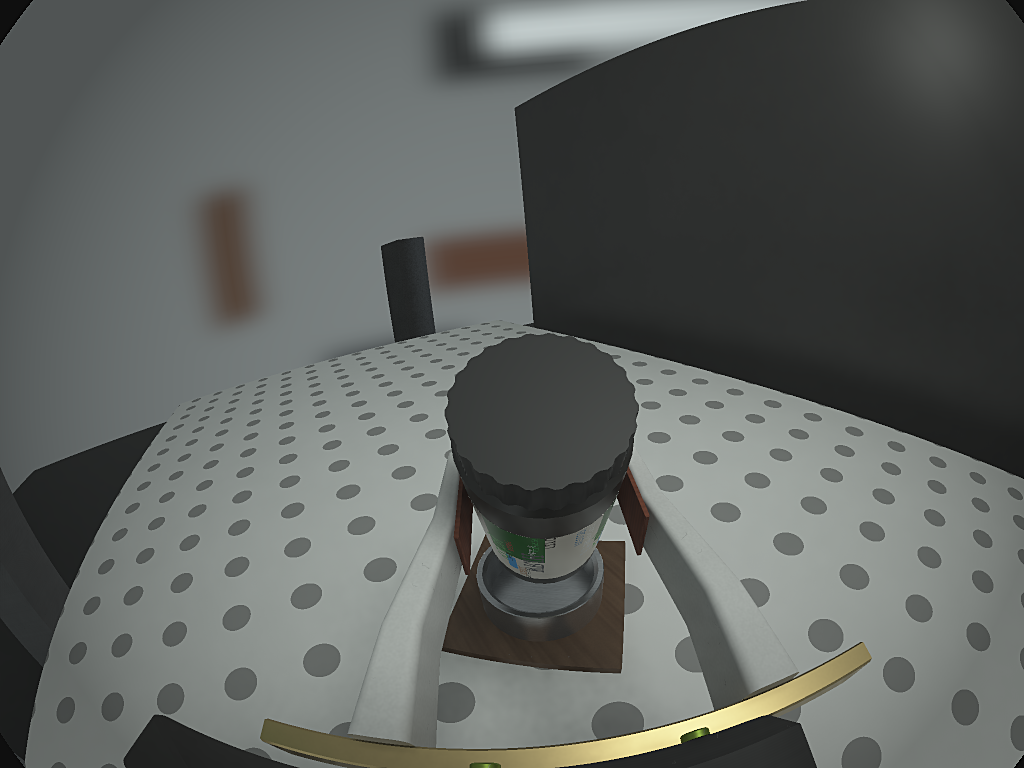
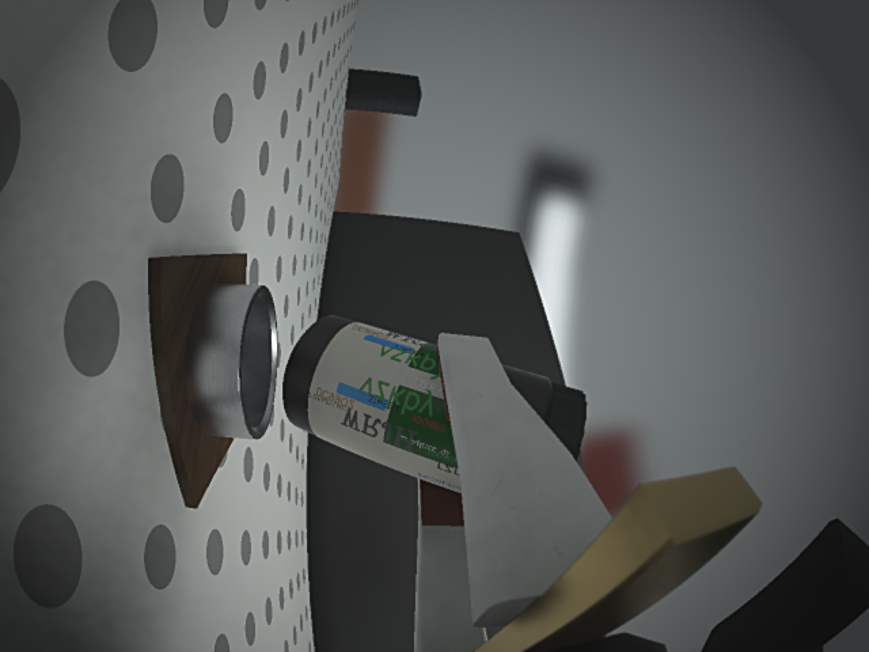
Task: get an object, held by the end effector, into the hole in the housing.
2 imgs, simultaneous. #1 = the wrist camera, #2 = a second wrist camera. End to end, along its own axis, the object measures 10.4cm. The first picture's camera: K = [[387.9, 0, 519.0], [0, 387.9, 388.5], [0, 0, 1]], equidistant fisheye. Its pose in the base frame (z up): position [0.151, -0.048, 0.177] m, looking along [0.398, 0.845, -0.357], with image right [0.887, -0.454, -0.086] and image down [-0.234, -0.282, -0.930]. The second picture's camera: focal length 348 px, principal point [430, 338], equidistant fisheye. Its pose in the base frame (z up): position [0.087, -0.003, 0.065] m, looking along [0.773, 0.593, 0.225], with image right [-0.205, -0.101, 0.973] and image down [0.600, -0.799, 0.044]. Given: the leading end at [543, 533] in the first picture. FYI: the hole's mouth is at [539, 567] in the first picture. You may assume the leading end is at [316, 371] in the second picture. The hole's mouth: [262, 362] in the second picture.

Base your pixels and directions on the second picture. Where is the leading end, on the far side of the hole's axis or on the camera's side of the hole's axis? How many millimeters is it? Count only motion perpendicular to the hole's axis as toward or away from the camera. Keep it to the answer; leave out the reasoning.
far side, 2 mm

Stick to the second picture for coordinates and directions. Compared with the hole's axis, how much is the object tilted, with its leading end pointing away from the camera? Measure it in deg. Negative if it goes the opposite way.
+26

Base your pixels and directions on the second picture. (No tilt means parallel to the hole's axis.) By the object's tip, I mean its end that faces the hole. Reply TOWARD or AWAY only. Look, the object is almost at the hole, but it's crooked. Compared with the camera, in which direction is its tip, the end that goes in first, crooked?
AWAY

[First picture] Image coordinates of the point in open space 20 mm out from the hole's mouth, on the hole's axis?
[537, 539]

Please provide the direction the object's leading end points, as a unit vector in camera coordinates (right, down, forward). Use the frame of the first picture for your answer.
[0.06, 0.63, 0.77]

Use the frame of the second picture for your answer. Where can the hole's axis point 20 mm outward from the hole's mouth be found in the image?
[307, 364]

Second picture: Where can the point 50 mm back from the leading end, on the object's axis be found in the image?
[425, 410]

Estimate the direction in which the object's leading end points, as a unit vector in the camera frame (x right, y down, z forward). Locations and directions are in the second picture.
[-0.93, -0.27, 0.24]

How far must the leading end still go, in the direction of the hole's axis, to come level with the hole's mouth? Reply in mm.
24 mm

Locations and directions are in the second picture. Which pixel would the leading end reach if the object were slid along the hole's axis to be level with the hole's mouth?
[263, 368]

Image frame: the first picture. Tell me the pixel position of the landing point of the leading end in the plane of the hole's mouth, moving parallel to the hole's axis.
[546, 566]
